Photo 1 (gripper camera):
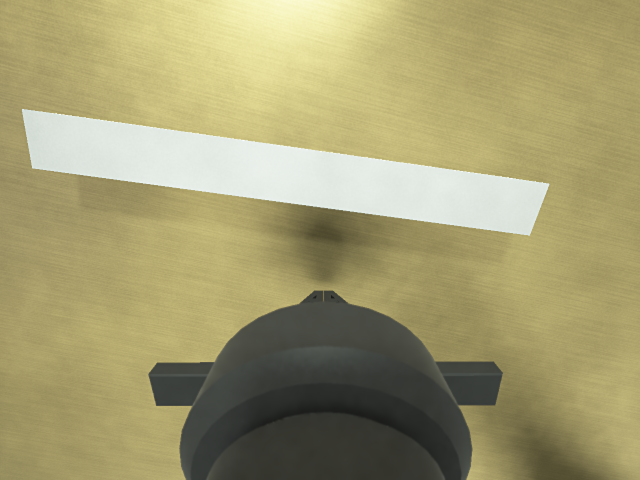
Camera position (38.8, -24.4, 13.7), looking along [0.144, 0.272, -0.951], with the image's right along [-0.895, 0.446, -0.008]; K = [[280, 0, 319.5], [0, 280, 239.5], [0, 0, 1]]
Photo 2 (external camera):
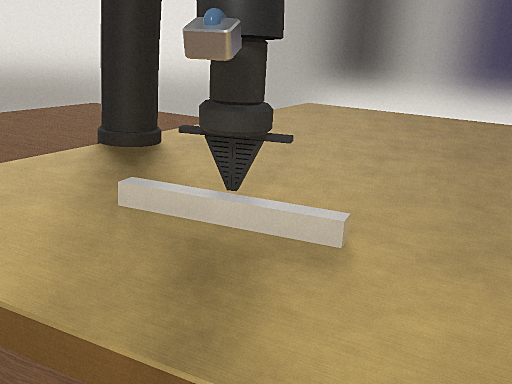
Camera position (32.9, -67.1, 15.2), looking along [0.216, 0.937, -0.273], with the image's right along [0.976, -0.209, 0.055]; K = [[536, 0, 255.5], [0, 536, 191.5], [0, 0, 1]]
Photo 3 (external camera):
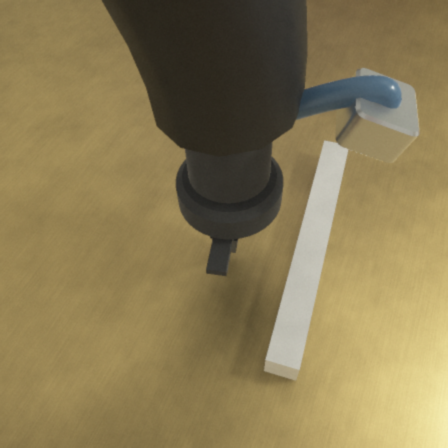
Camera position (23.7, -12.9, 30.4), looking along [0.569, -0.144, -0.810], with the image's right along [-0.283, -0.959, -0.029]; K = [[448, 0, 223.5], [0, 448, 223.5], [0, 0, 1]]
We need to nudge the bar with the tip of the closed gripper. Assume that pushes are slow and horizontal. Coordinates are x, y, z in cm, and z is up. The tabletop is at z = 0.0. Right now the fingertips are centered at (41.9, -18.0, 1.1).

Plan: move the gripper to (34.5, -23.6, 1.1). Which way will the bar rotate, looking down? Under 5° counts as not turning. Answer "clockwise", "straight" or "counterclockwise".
counterclockwise
